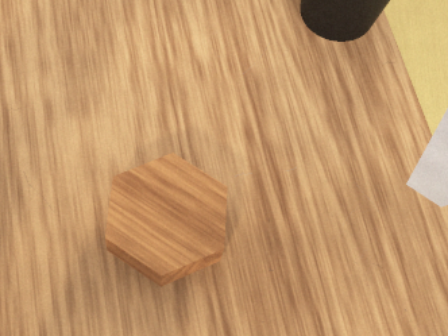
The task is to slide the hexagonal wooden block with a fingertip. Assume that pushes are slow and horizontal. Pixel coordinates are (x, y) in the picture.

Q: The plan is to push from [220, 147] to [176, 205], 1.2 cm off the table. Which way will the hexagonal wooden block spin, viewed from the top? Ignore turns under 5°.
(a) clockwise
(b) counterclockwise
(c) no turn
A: c
